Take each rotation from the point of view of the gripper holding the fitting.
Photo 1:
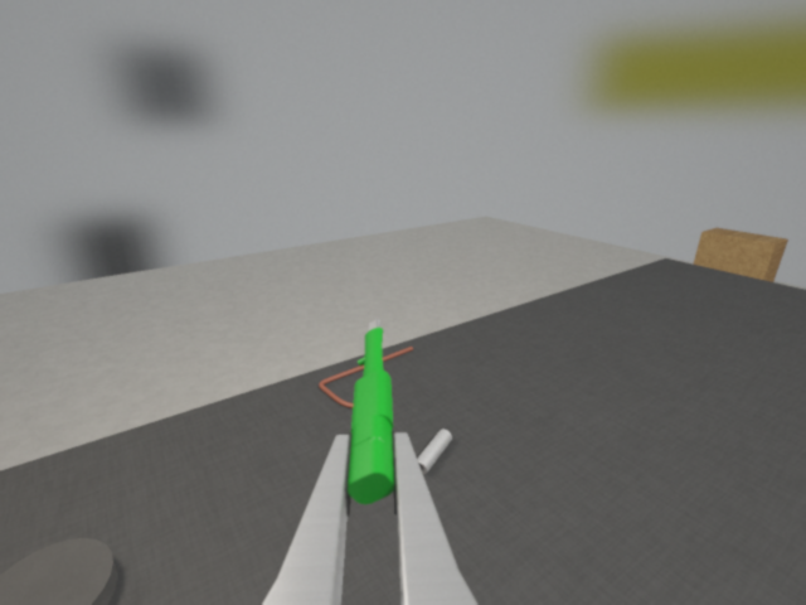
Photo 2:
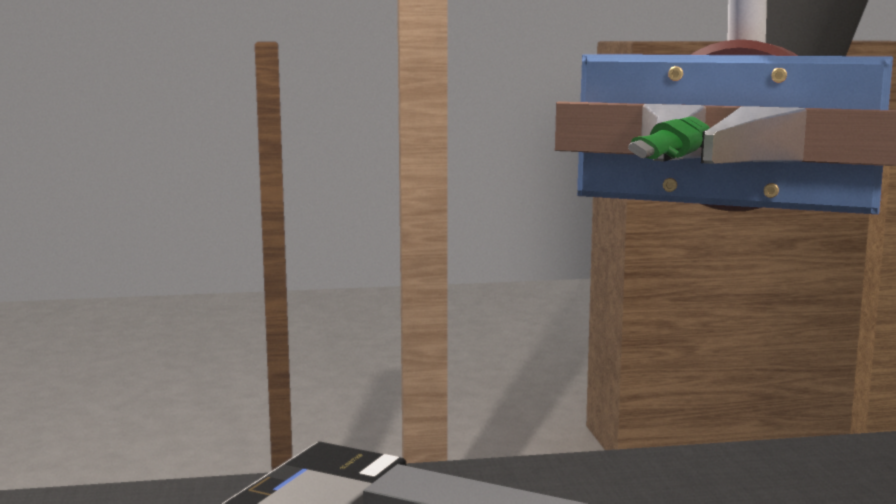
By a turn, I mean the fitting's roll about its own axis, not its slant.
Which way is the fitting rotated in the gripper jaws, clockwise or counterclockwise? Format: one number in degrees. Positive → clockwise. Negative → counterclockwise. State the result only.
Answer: -30

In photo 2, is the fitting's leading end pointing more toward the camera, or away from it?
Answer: Toward
